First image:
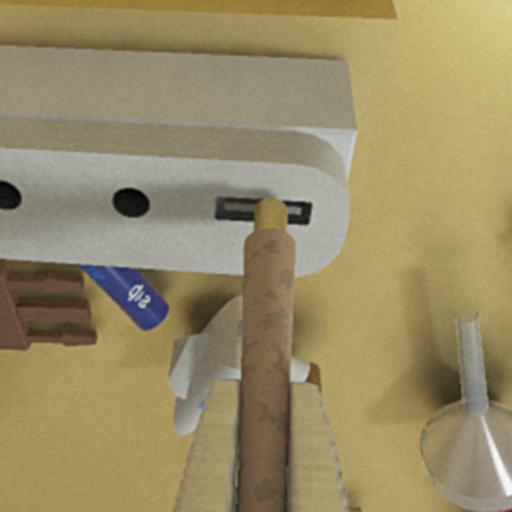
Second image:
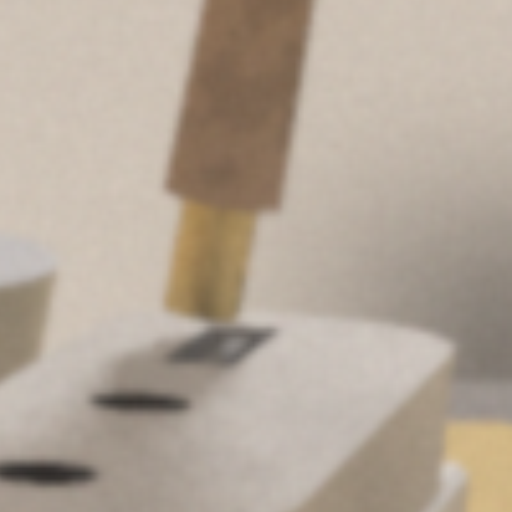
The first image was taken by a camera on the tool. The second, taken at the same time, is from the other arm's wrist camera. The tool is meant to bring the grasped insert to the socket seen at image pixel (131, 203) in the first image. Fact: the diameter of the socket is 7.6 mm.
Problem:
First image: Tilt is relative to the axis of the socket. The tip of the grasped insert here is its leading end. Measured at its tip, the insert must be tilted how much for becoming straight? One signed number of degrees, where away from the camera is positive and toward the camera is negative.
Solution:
+8°
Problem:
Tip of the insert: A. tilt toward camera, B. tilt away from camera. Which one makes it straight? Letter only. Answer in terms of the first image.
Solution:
B
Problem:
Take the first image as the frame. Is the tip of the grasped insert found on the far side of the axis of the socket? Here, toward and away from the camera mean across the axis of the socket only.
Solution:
No
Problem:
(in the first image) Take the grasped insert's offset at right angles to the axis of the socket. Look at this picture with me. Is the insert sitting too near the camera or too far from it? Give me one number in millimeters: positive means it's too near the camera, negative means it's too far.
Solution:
+5.5 mm
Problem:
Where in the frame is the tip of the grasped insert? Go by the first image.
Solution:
[270, 208]
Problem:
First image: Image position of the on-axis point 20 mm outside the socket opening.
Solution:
[114, 267]
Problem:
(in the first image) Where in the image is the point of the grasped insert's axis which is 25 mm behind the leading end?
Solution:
[267, 307]
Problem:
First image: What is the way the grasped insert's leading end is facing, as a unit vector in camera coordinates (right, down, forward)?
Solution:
[0.10, -0.78, 0.62]
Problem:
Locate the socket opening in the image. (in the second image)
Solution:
[140, 402]
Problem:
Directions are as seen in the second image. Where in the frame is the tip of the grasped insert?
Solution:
[200, 313]
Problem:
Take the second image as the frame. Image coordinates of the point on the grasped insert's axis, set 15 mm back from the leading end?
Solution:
[233, 139]
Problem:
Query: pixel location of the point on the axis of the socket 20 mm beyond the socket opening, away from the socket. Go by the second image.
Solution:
[154, 141]
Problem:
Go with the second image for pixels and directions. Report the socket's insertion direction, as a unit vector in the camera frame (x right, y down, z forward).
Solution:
[-0.04, 0.93, 0.36]
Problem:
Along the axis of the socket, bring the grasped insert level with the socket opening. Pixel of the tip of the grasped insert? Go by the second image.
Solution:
[198, 339]
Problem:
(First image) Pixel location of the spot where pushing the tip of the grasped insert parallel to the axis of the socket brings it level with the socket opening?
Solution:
[271, 202]
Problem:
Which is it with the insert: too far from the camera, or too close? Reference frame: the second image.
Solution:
Too far from the camera, 29.5 mm.
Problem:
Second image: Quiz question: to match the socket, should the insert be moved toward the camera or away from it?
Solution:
Toward it
